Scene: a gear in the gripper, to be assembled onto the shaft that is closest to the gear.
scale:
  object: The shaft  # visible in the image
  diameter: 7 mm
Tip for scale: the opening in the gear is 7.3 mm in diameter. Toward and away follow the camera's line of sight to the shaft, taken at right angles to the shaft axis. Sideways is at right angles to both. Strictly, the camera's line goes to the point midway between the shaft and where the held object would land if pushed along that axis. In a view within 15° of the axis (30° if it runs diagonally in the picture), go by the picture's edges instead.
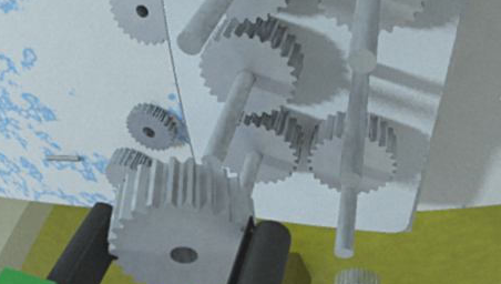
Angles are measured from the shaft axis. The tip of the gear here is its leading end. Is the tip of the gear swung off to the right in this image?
No.
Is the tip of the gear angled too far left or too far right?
Too far left
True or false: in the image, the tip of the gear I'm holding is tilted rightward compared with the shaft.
False
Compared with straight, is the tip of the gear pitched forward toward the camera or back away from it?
The tip is pitched back away from the camera.
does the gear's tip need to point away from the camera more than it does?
no
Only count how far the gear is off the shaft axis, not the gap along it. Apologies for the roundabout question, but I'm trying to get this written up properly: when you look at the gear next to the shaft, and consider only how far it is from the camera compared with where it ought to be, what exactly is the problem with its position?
It's too close to the camera
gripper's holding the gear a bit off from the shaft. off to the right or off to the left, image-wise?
to the left
